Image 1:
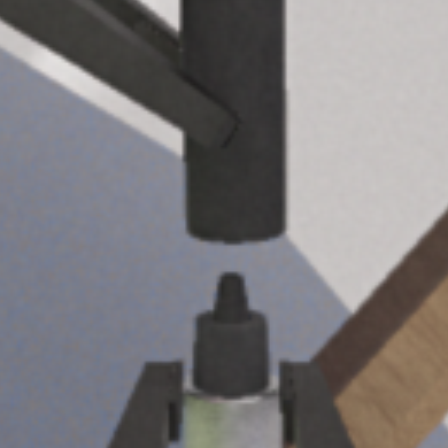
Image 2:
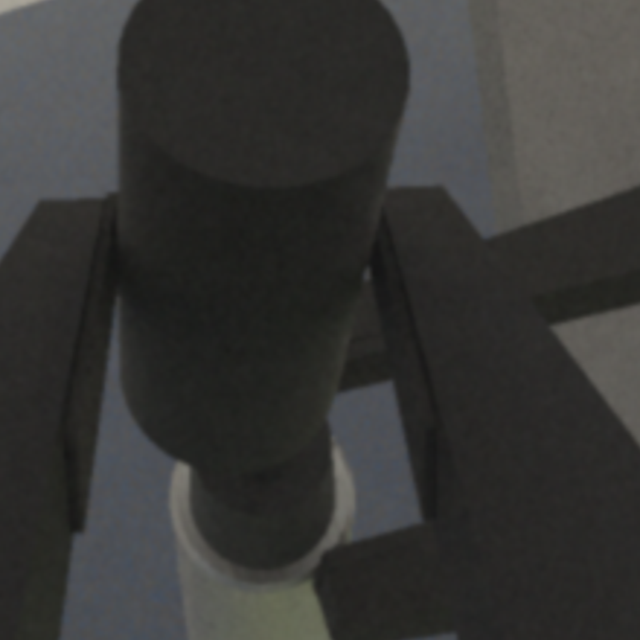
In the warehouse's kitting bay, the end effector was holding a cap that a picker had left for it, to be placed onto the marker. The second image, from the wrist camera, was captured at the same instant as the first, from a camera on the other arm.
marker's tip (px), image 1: (231, 275)
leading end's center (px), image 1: (236, 230)
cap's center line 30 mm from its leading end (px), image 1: (233, 62)
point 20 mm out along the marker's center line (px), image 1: (231, 163)
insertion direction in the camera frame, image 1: [0.00, 0.99, 0.11]
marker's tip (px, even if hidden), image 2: (261, 406)
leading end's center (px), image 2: (228, 364)
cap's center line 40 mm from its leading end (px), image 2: (261, 82)
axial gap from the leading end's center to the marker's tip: 7.7 mm
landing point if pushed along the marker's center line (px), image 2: (230, 403)
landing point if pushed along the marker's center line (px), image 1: (236, 272)
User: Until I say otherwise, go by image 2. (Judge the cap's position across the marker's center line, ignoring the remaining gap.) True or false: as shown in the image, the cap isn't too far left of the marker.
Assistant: False
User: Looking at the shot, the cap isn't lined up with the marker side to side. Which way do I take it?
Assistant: Right
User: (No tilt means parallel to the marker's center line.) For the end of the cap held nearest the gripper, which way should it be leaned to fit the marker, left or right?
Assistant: left
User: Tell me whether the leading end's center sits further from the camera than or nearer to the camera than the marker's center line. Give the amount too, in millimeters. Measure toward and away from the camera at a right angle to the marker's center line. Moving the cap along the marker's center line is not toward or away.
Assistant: further, 0.3 mm
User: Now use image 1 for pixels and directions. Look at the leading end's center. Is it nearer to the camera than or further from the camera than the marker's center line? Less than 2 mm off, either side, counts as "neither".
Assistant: further
